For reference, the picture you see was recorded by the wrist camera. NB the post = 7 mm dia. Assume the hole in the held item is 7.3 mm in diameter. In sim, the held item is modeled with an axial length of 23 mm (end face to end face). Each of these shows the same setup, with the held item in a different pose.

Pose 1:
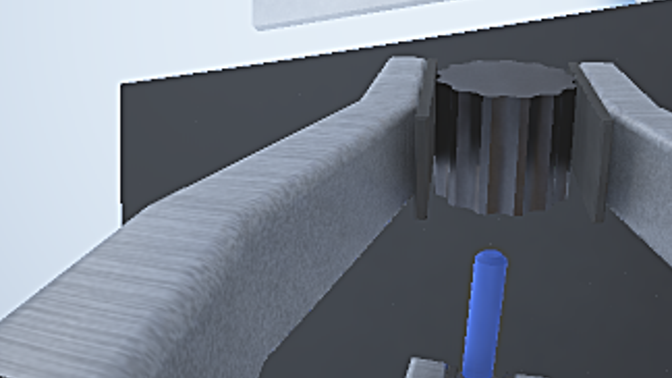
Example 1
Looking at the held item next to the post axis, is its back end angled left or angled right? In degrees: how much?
Left, 3 deg
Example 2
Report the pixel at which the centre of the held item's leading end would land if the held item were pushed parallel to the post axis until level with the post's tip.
(492, 261)
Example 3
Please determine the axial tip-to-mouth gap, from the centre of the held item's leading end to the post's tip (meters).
0.017 m

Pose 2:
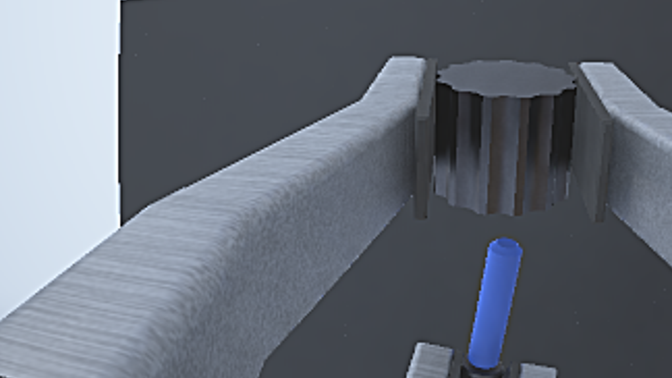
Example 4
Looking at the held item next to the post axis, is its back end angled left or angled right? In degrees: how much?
Left, 6 deg
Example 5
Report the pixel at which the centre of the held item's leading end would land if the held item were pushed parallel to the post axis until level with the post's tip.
(491, 237)
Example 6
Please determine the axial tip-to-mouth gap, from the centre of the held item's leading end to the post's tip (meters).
0.012 m

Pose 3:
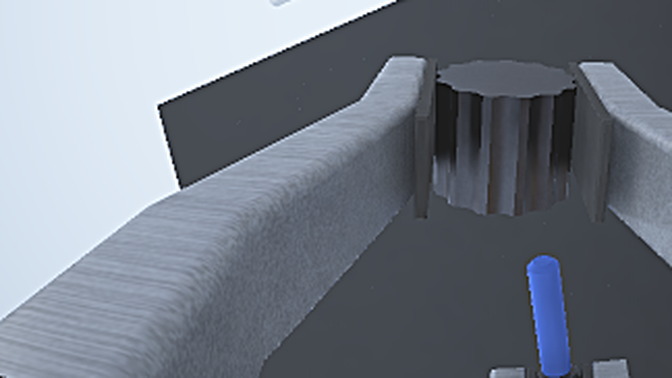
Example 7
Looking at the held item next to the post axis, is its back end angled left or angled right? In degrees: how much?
Right, 11 deg
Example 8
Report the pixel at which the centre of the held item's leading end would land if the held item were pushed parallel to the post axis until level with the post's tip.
(514, 273)
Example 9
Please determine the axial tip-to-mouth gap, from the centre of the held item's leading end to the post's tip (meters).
0.021 m

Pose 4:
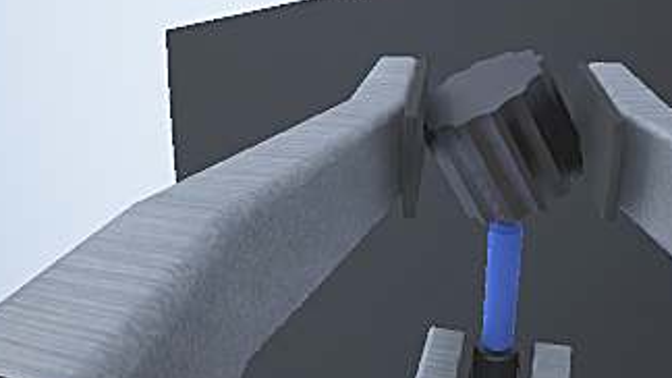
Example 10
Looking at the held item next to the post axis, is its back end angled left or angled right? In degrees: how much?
Left, 27 deg
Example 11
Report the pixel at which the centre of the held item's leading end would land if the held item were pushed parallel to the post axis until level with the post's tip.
(522, 220)
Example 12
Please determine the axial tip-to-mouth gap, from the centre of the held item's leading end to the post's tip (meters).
0.009 m

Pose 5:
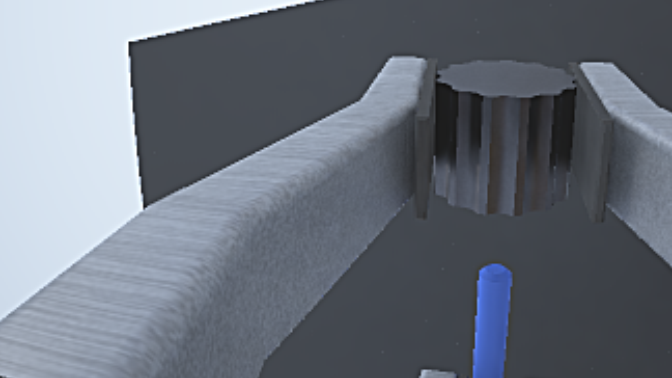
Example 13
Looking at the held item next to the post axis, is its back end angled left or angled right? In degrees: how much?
0 deg
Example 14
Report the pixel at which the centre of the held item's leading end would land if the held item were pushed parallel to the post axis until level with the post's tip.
(495, 268)
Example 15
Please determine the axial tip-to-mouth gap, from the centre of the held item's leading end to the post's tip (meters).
0.020 m

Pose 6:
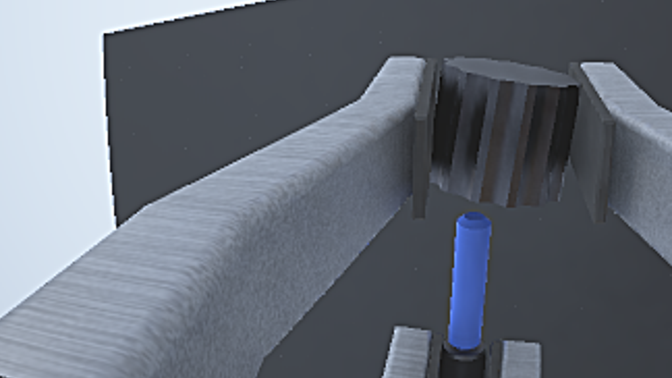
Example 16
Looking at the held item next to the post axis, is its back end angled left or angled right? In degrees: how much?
Right, 5 deg
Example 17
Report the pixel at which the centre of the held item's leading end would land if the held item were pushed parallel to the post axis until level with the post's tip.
(490, 216)
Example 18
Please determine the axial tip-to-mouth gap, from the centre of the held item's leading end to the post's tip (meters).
0.008 m

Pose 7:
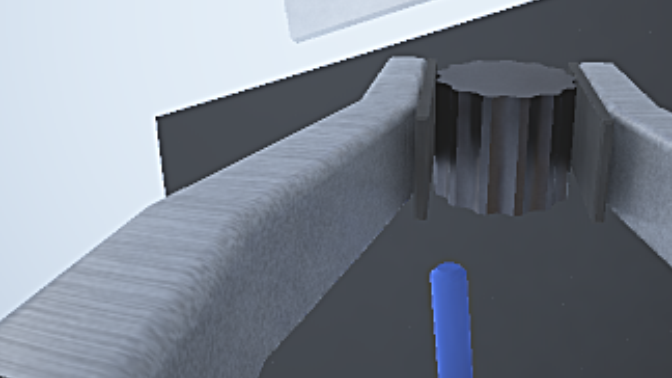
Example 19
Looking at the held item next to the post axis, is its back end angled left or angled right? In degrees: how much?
Right, 5 deg
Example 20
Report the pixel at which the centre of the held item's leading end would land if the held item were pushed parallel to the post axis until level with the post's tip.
(503, 239)
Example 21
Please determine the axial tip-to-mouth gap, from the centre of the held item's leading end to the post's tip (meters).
0.012 m

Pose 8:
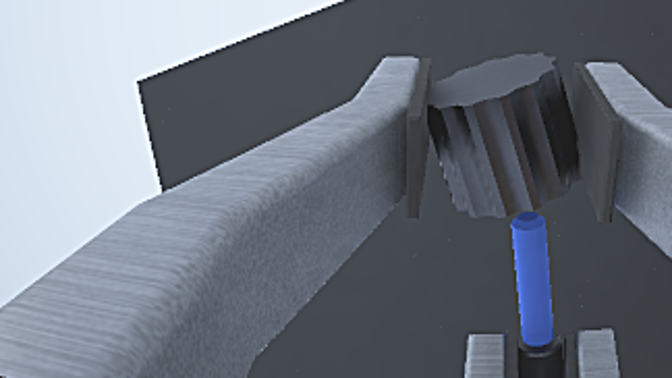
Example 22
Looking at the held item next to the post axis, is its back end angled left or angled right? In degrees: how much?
Left, 10 deg
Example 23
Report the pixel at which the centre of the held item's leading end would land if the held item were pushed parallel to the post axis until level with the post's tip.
(522, 214)
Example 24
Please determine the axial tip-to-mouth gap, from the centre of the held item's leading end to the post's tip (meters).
0.007 m
